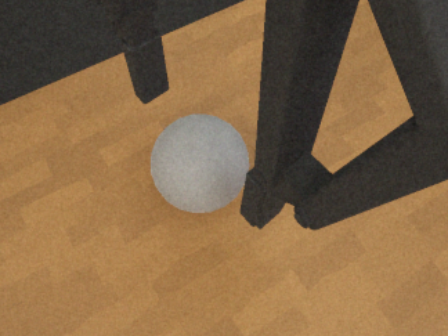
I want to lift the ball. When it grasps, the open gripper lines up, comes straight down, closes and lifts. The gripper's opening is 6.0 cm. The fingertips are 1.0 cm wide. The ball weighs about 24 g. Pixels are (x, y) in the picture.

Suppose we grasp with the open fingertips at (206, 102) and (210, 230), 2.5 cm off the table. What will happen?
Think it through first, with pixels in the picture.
Way in: clear.
The fingers overlap it by 1.8 cm from their tips.
Width at the pads: 4.0 cm
Once gripped, the pads press on it about 10° from head-on.
Weight: about 24 g
Center of mass: (200, 162), 0.4 cm horizontally from the middle of where it's gripped
The pads can hold that.
Answer: It's held firmly, and lifts cleanly.
